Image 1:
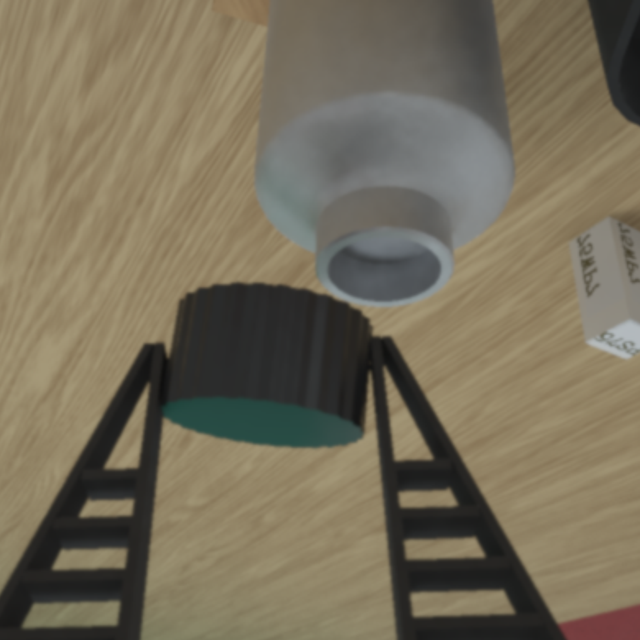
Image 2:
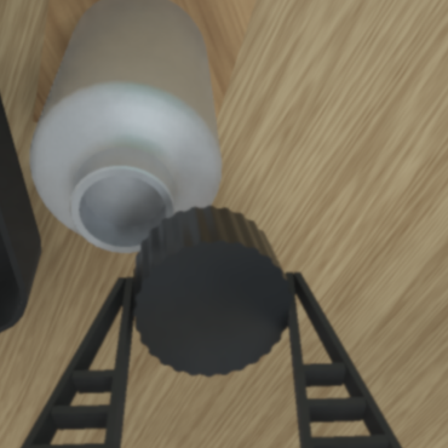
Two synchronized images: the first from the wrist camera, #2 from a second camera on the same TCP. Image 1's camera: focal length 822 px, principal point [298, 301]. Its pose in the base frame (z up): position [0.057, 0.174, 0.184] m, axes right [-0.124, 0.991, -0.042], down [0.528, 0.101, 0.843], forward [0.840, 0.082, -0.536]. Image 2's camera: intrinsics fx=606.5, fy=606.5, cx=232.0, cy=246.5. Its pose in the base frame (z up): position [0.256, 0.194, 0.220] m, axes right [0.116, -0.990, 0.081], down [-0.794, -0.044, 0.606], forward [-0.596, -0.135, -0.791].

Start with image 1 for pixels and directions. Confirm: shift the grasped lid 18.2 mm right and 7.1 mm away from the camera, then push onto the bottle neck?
No. Swing the grasped lid's tail end 4 deg right and 11 deg towards the camera, pivoting on its leading end. Then make that move, and guide it straight on.
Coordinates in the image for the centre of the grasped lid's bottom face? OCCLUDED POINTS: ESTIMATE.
[275, 320]
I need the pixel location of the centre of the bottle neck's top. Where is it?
[384, 271]
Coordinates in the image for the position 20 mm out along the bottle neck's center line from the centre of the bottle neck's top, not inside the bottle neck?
[385, 371]
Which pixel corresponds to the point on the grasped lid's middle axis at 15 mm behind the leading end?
[263, 411]
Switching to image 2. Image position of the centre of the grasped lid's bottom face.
[205, 271]
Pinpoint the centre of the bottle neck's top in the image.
[123, 212]
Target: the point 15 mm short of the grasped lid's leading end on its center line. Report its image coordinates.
[213, 306]
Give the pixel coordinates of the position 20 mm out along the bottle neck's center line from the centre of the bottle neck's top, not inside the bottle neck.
[117, 266]
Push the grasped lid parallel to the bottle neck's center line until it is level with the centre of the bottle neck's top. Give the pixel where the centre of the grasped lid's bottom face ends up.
[202, 231]
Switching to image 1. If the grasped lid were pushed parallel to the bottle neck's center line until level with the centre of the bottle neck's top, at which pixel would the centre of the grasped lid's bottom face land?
[280, 245]
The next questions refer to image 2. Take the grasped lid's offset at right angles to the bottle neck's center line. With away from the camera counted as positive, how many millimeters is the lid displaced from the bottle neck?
5.1 mm
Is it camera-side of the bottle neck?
No.
